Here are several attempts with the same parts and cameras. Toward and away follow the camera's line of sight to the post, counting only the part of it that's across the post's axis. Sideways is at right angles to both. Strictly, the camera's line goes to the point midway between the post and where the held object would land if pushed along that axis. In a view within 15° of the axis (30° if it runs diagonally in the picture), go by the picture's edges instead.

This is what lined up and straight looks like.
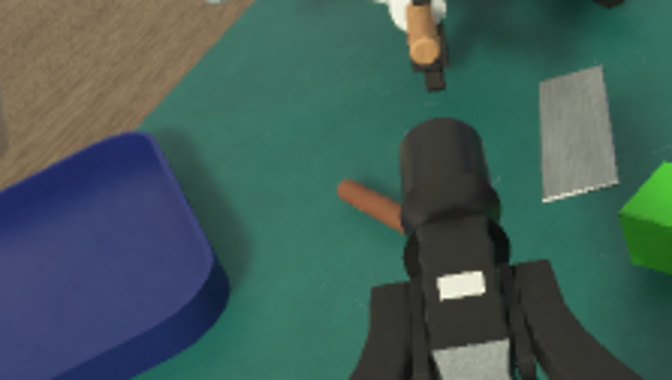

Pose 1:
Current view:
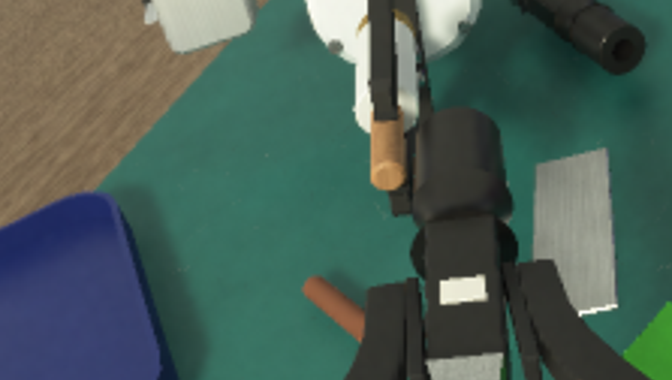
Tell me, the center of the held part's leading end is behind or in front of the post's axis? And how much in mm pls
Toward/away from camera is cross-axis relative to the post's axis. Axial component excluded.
in front, 8.1 mm
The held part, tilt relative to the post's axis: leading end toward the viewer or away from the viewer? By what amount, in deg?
toward, 2°
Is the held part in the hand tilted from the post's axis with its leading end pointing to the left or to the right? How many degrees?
right, 2°
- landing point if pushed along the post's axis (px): (458, 140)
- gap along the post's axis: 0.6 mm

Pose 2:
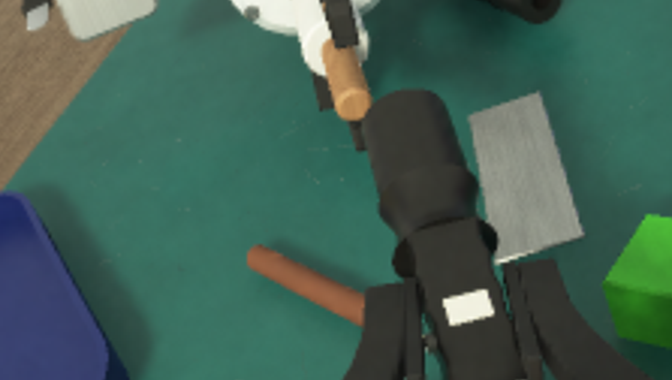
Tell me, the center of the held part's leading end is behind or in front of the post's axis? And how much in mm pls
behind, 4.8 mm
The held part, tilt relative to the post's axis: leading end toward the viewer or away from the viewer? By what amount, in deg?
toward, 14°
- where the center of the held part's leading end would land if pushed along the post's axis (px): (401, 112)
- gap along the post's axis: 3.5 mm

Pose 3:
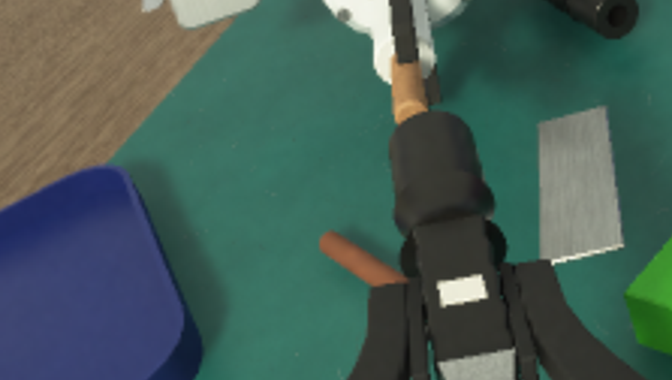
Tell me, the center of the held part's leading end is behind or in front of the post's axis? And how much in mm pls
in front, 3.5 mm
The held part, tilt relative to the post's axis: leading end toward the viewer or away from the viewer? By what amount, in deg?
toward, 2°
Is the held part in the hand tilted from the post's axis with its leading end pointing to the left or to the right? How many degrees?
left, 2°
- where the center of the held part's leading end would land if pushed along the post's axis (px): (424, 101)
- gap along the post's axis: 18.4 mm

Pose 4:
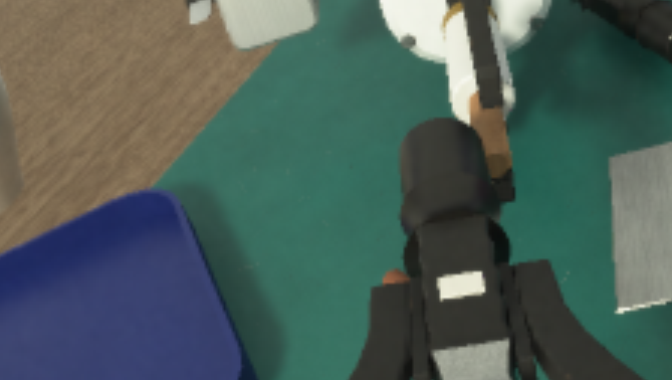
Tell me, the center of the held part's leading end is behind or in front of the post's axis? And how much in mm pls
in front, 6.0 mm
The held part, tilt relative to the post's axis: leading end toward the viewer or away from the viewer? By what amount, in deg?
away, 1°
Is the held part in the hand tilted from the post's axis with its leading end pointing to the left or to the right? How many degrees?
left, 2°
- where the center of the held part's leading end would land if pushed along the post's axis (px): (440, 148)
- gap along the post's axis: 2.1 mm

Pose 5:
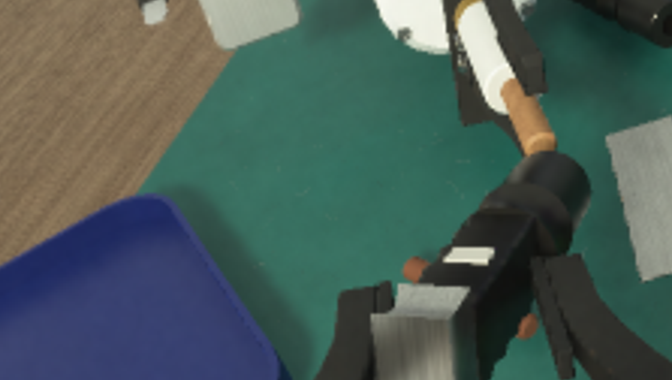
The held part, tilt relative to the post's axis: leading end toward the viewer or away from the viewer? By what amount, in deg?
away, 26°
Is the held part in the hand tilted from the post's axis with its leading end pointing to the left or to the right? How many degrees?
right, 20°
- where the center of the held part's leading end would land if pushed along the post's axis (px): (533, 151)
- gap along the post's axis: 14.9 mm

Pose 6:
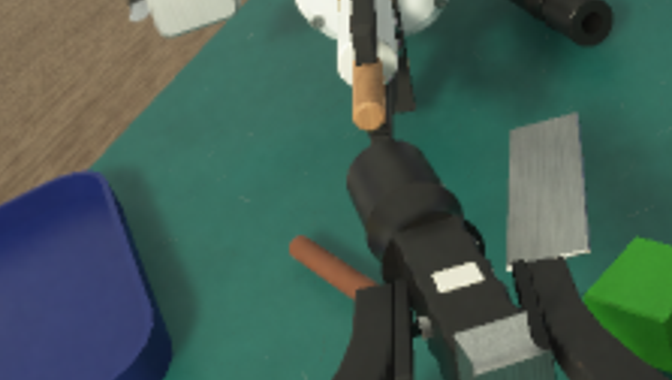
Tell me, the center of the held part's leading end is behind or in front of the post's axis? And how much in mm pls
behind, 2.8 mm
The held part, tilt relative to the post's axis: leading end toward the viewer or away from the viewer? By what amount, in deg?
away, 6°
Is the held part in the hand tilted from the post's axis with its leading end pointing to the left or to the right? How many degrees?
left, 12°
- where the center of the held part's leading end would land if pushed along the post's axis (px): (385, 128)
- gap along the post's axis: 20.3 mm
